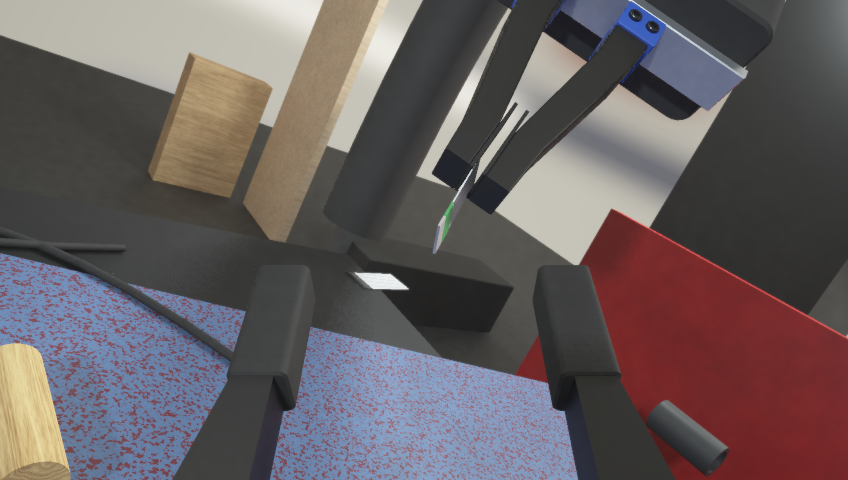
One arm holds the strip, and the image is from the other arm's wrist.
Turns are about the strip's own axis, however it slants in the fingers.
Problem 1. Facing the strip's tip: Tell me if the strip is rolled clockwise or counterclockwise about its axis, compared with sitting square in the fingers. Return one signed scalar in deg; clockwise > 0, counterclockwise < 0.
-14.7

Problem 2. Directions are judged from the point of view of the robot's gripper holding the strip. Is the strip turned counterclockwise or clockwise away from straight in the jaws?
clockwise
